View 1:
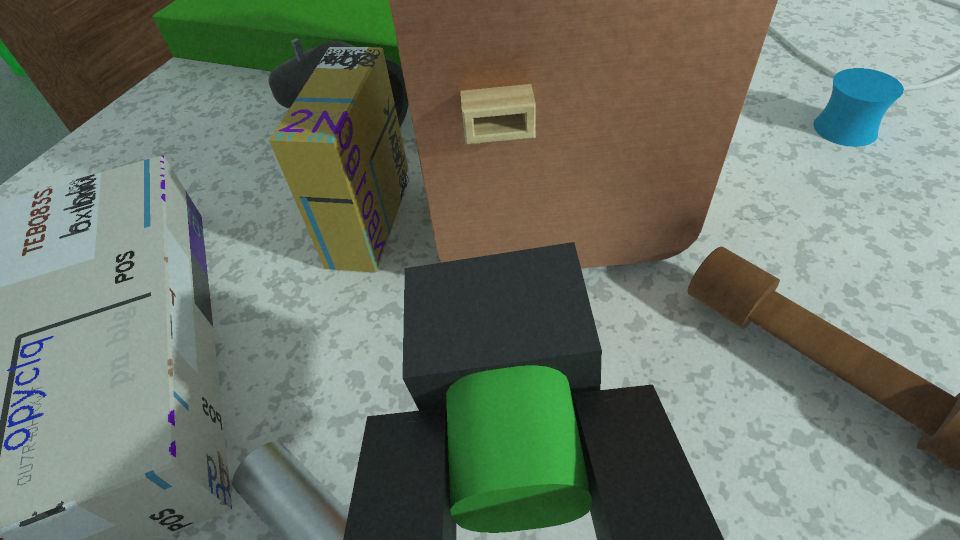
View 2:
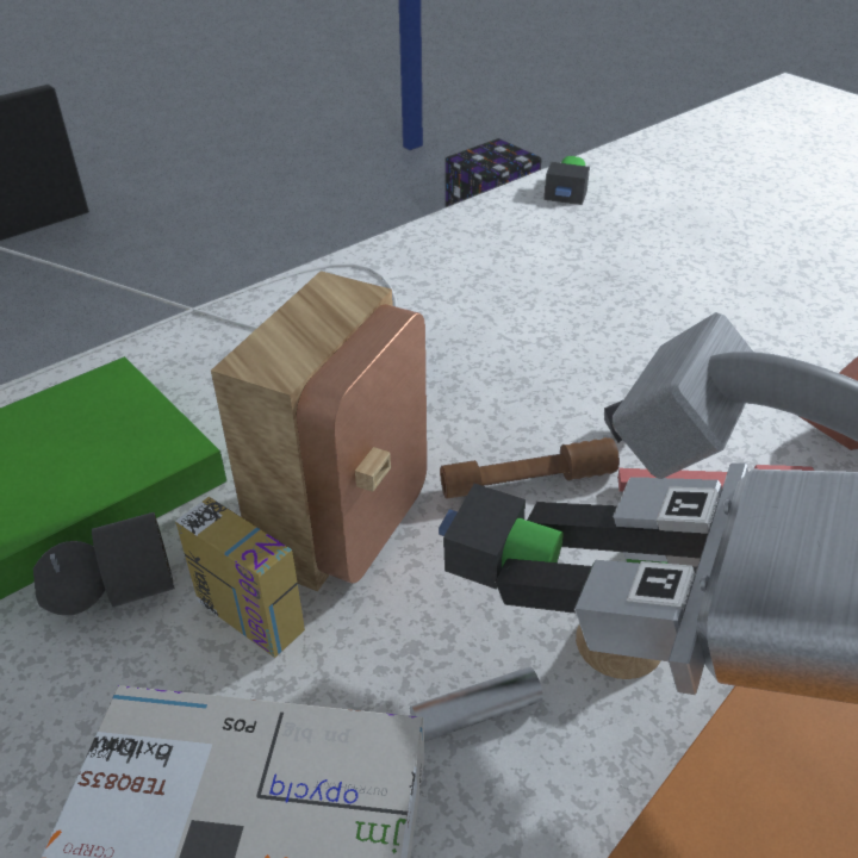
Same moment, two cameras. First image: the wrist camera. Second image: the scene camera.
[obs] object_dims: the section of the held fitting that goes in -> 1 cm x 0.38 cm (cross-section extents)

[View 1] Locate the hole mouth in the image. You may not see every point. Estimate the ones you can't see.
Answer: [499, 125]

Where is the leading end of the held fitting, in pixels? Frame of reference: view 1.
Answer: [493, 265]

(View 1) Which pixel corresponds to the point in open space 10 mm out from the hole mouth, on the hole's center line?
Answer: [504, 156]

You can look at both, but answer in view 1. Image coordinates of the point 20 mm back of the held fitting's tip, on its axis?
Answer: [504, 359]

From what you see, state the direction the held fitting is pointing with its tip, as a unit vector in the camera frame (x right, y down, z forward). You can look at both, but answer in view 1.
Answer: [-0.07, -0.75, 0.65]

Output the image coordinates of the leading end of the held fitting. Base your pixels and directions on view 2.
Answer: [443, 521]

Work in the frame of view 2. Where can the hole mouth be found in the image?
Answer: [382, 472]

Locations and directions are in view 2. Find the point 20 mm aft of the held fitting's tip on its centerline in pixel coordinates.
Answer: [493, 538]

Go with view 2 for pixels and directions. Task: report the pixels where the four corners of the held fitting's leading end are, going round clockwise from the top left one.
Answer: [449, 509], [449, 515], [438, 534], [438, 527]

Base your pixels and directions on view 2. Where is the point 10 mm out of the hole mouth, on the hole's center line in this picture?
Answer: [405, 480]

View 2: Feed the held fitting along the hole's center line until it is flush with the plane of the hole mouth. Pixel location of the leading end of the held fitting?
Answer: [378, 499]

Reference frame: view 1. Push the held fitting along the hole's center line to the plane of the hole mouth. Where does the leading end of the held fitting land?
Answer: [482, 169]

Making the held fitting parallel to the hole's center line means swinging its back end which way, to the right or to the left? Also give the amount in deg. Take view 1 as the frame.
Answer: 1° left

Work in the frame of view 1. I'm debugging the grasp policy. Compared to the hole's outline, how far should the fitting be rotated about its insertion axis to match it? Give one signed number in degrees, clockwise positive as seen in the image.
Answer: 5°

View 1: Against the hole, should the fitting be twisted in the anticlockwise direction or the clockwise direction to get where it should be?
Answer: clockwise

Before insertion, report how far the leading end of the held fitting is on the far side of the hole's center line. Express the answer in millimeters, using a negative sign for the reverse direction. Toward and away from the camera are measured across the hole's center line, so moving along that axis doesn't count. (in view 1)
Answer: +10.4

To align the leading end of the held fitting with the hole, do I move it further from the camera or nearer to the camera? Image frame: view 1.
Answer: nearer

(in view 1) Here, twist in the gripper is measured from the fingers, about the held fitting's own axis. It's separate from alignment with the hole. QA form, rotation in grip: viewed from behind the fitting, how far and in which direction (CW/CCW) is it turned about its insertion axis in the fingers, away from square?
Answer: 3° CCW

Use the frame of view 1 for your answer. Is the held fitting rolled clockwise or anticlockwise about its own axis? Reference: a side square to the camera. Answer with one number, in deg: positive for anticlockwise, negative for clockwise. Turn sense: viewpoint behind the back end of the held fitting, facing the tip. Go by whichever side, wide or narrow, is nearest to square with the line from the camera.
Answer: +3

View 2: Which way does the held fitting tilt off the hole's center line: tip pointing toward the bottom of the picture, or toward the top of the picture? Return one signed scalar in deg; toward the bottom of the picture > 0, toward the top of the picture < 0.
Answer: 0
